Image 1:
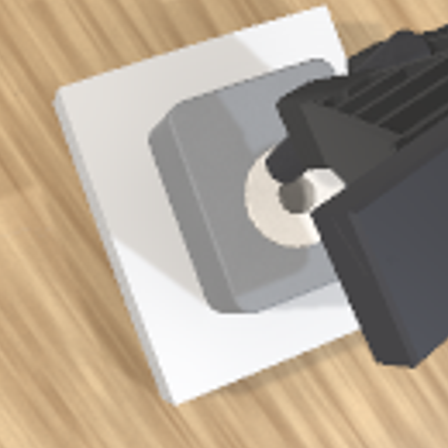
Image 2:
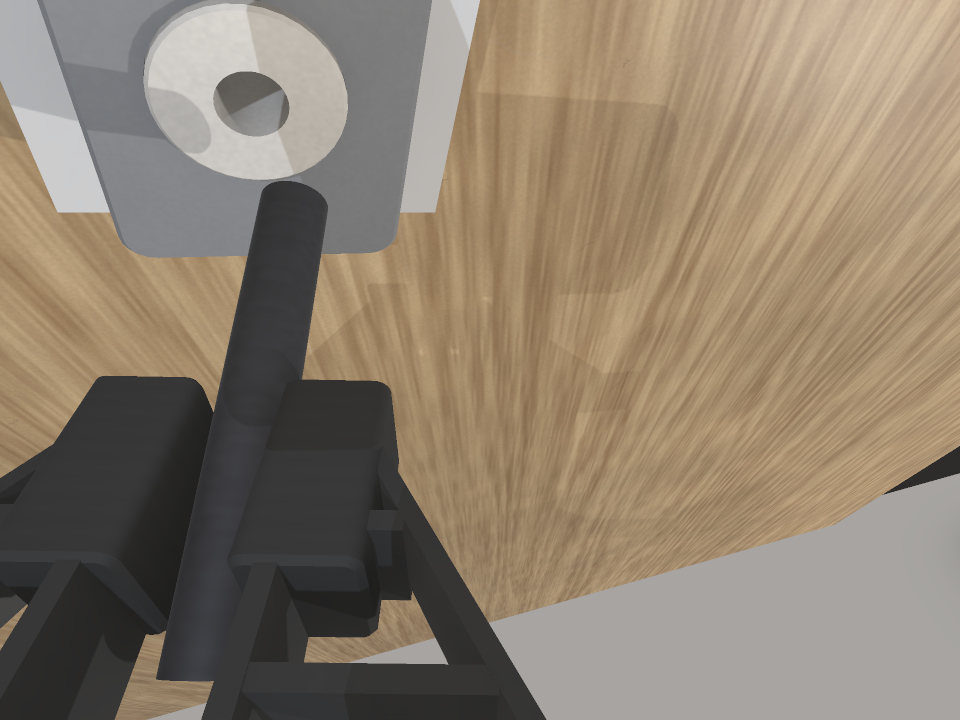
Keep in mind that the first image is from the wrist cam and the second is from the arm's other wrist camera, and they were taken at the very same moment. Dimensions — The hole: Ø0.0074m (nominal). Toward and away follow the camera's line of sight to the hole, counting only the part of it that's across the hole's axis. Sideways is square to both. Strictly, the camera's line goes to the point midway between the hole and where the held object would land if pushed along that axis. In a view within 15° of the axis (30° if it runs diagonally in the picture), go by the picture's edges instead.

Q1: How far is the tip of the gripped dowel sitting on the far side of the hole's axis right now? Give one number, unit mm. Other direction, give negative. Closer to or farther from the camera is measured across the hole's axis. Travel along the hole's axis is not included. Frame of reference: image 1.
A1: -3.2
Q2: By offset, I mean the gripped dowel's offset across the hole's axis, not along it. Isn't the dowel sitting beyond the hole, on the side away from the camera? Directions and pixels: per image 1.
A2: No
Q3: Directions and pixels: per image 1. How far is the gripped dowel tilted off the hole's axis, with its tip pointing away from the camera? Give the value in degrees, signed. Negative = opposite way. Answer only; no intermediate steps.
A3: -14
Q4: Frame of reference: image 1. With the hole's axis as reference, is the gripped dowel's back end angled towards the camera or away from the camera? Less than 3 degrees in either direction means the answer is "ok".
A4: away
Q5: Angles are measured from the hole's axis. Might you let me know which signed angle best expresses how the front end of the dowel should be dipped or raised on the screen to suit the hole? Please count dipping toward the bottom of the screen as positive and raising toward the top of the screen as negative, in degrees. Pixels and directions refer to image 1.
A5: -10°
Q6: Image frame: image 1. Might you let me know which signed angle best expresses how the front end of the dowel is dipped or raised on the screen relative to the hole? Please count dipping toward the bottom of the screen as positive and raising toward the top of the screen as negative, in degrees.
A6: +10°
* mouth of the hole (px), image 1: [297, 194]
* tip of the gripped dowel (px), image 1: [283, 166]
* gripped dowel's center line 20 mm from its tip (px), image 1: [333, 119]
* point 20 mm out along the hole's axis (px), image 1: [332, 181]
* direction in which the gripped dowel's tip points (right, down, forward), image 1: [-0.42, 0.31, 0.85]
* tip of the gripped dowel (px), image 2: [294, 203]
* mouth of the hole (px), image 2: [252, 105]
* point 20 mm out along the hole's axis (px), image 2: [263, 241]
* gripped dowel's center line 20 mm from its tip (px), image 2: [263, 376]
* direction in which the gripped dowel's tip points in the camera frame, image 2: [0.01, -0.90, 0.43]
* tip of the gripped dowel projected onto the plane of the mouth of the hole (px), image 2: [288, 152]
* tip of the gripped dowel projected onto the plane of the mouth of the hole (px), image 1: [270, 172]
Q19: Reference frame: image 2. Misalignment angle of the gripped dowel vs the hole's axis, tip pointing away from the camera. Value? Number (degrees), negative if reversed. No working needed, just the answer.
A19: -10
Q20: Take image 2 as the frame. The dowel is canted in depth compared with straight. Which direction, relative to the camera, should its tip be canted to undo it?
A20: Away from the camera
